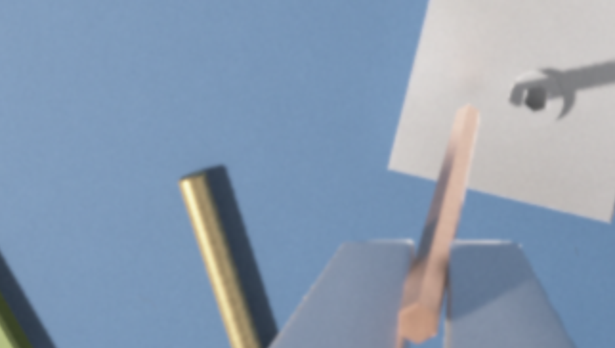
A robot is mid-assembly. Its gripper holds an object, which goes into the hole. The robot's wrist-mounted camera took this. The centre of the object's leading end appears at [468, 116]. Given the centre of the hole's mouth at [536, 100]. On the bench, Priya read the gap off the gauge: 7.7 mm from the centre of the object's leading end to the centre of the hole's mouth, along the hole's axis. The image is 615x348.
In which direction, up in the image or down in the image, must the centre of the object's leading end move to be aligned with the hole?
up

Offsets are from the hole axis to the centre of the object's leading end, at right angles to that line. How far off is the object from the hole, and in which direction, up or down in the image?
1 mm down

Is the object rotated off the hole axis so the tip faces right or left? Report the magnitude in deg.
right, 1.3°

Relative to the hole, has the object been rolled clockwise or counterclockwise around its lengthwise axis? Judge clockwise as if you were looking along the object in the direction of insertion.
counterclockwise

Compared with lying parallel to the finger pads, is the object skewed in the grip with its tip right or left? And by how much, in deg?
right, 2.3°
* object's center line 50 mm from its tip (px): [440, 231]
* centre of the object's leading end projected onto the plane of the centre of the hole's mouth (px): [470, 104]
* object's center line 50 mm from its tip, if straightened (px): [450, 229]
